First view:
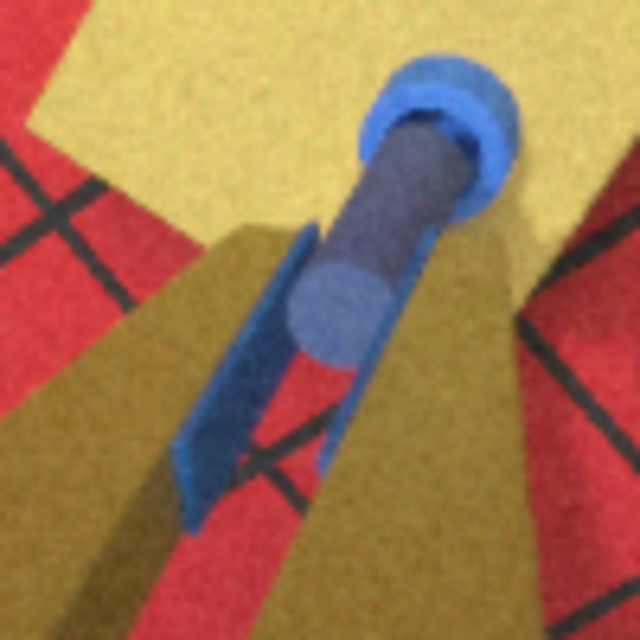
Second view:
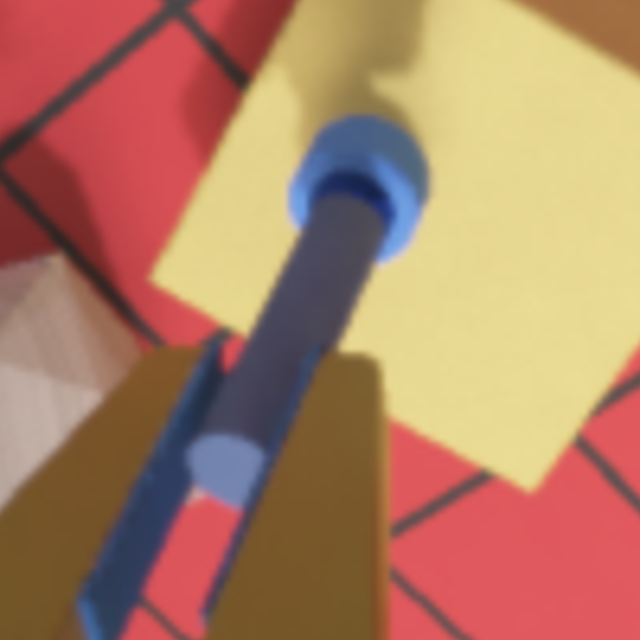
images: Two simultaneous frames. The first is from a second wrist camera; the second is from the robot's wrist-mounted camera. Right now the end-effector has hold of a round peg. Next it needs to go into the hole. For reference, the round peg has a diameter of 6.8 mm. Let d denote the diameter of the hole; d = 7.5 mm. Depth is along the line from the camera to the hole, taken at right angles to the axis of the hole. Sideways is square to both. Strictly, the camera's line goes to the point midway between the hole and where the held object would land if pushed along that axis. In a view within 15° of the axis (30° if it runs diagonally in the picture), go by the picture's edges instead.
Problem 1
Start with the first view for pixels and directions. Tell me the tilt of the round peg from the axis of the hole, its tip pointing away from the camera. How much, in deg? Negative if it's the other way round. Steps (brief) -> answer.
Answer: Tip at (419, 169)
20 mm back along its center line: (370, 262)
If it were straight, that would be at (356, 289)
The difference has a component of 29.5 px nearer to the camera
At about 13.69 px/mm, that's 29.5 / 13.69 = 2.2 mm
Its back end leans asin(2.2 / 20) = 6° that way, so its tip points further from the camera
So: 6
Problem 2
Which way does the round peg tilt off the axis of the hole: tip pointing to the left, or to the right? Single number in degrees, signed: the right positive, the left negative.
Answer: 0
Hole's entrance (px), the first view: (431, 155)
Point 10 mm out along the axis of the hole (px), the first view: (403, 210)
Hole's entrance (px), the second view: (351, 210)
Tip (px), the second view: (346, 229)
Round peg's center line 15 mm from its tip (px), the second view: (292, 343)
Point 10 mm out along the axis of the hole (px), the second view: (322, 271)
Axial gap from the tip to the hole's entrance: 3.0 mm
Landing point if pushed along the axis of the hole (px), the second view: (354, 211)
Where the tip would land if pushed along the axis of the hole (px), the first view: (427, 153)
